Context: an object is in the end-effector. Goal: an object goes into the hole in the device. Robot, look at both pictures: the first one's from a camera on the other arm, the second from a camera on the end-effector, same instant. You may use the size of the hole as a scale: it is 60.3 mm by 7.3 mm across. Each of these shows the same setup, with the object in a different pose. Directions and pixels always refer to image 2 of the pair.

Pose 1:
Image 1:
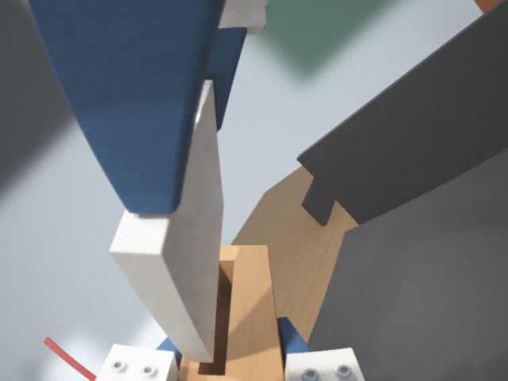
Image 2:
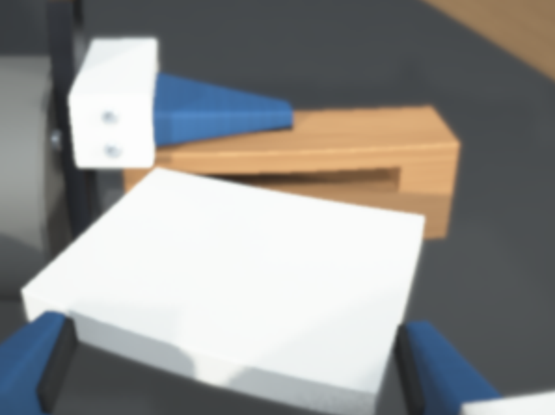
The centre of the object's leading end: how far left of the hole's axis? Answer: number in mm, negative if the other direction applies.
-0.6
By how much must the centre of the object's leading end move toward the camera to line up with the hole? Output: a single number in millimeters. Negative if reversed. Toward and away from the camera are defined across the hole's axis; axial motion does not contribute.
-2.9
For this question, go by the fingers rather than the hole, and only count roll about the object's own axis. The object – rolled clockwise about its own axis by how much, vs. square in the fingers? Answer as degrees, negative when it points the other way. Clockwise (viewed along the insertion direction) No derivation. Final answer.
0
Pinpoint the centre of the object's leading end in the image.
x=282, y=206
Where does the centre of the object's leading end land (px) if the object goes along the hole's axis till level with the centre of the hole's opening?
x=276, y=174

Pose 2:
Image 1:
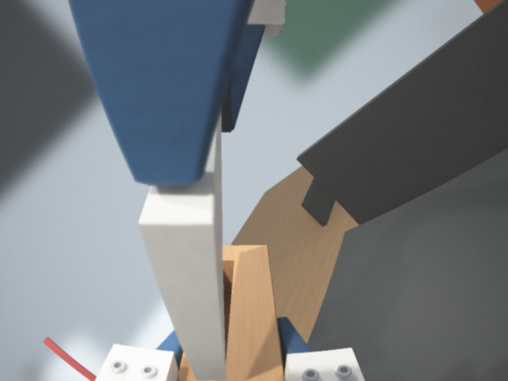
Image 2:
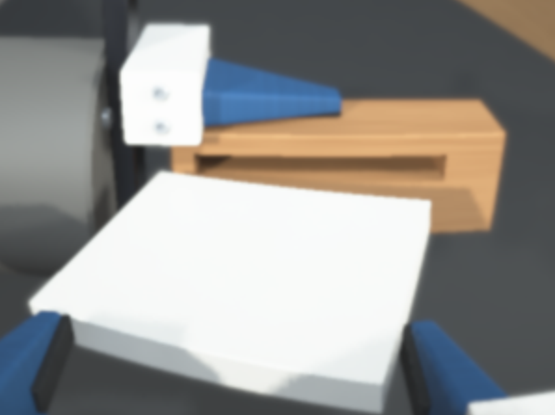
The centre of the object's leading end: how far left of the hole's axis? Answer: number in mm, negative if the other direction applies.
8.1
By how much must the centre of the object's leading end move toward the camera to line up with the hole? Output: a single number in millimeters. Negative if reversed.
-1.8
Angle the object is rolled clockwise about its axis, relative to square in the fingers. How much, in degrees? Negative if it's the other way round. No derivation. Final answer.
-5
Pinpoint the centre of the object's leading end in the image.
x=288, y=201
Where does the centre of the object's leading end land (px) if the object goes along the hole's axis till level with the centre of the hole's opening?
x=286, y=166

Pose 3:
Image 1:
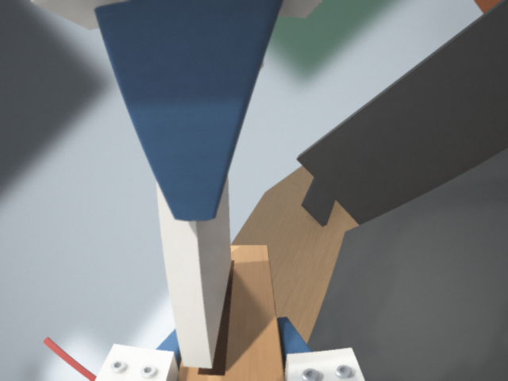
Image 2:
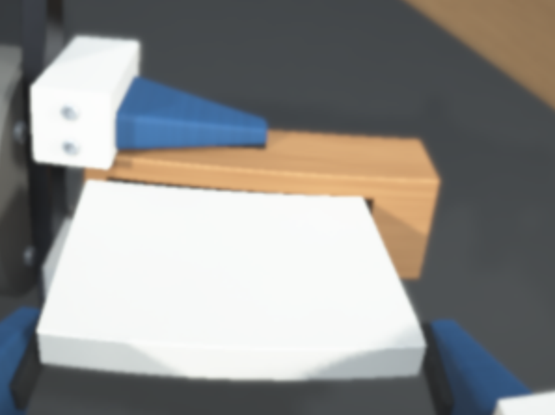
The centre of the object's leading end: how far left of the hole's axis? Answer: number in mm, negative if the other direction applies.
2.9
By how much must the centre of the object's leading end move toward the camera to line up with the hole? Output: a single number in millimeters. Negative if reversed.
-1.6
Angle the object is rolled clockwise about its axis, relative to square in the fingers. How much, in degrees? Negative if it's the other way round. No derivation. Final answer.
5
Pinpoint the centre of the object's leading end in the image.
x=225, y=205
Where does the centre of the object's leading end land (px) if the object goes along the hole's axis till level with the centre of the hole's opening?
x=226, y=196

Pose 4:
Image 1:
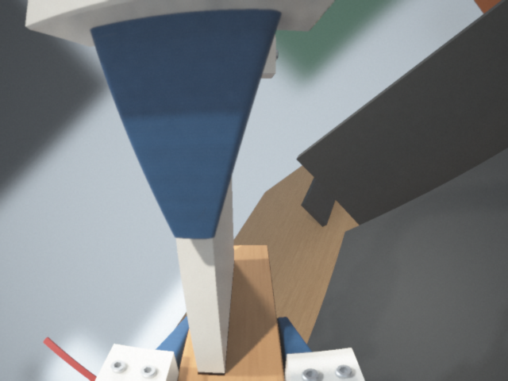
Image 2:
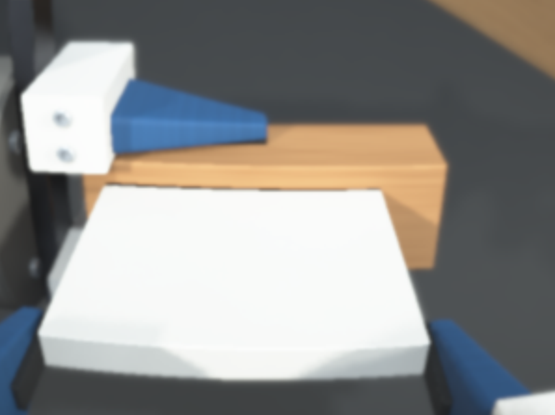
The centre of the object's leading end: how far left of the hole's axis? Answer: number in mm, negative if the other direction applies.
0.0
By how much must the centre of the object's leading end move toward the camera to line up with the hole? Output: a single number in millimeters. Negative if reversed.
0.1
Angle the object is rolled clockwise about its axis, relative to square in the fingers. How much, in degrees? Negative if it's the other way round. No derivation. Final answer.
0
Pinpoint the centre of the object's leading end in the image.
x=241, y=204
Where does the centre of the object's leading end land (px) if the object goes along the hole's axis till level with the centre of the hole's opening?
x=241, y=202

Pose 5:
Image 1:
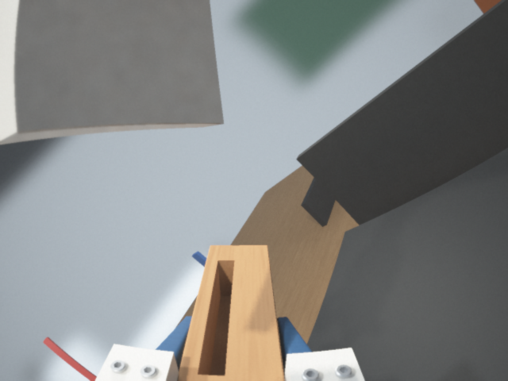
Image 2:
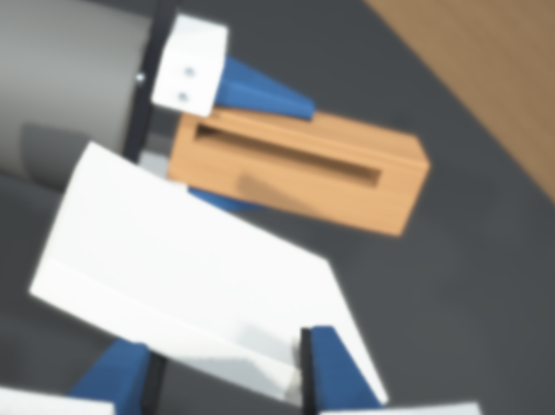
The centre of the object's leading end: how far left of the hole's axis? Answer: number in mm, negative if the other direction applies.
20.6
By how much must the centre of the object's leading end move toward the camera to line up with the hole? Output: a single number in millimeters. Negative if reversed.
-13.4
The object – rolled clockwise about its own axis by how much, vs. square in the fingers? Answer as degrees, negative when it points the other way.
31
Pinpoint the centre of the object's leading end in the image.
x=205, y=218
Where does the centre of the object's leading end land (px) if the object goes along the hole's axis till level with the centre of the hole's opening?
x=223, y=114

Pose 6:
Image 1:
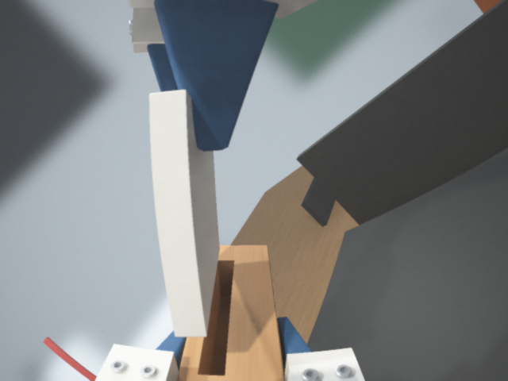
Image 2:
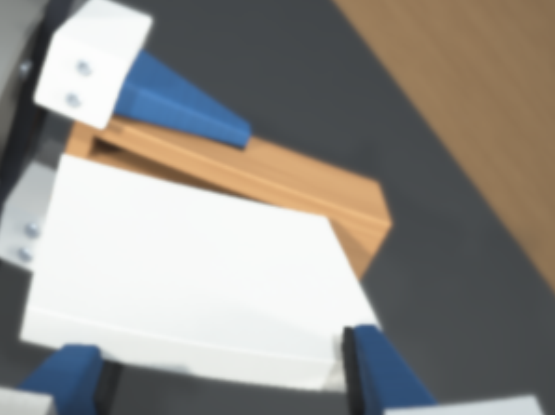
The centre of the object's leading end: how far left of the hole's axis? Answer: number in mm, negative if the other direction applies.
2.6
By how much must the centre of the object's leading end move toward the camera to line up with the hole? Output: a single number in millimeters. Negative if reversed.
-4.5
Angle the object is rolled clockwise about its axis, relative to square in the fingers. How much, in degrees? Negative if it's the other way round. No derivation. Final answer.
19
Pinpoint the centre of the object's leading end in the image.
x=194, y=202
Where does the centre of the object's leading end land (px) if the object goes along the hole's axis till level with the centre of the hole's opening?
x=200, y=176
